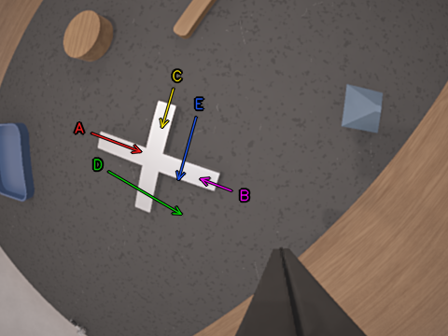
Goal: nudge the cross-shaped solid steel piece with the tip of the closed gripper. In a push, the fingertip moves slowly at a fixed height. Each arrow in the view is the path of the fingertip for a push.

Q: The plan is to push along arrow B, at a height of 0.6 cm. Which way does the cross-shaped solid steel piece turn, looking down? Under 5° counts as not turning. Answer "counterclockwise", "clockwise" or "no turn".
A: no turn
